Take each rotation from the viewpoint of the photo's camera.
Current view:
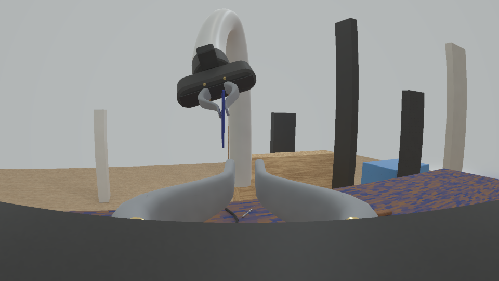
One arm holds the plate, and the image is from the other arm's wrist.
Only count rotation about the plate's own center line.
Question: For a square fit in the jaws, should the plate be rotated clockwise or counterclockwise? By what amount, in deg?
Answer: Counterclockwise, 18°
